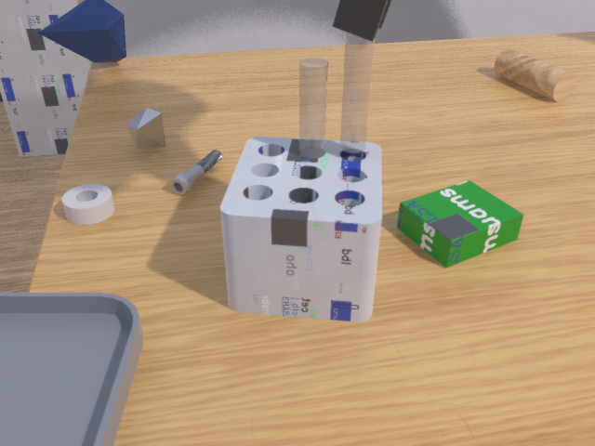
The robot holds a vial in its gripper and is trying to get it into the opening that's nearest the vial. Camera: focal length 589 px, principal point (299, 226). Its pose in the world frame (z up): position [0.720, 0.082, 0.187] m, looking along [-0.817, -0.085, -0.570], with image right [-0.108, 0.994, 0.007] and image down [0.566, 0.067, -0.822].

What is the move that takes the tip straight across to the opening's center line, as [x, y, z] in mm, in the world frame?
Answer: [0.0, 0.2, 0.0]
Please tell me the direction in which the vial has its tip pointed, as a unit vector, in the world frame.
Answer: [0.00, 0.00, -1.00]
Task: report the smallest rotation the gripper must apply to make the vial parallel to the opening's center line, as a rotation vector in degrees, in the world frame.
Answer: [0, 0, 0]
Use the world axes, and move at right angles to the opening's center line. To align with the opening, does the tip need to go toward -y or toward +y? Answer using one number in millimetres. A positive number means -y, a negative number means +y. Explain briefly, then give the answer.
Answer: Move to the right ≈ 0.2 mm, along [0.00, 1.00, 0.00]
Move further from the camera ≈ 0.0 mm, along [-1.00, 0.00, 0.00]
y: 0.2 × 1.0 + 0.0 × 0.0 = 0.2 mm
Final answer: -0.2
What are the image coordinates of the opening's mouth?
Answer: (353, 154)
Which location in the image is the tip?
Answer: (353, 147)
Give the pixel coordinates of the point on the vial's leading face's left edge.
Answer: (341, 147)
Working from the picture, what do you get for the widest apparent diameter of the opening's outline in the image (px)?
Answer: 27
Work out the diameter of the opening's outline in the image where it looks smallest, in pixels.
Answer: 13
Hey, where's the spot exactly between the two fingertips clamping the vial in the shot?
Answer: (358, 25)
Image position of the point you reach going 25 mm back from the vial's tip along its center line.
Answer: (356, 98)
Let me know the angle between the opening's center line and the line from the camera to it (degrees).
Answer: 62
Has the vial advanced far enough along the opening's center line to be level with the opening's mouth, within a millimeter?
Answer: No
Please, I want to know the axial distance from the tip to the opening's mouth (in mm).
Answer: 3.8
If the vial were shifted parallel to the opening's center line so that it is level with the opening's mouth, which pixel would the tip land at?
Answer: (352, 154)
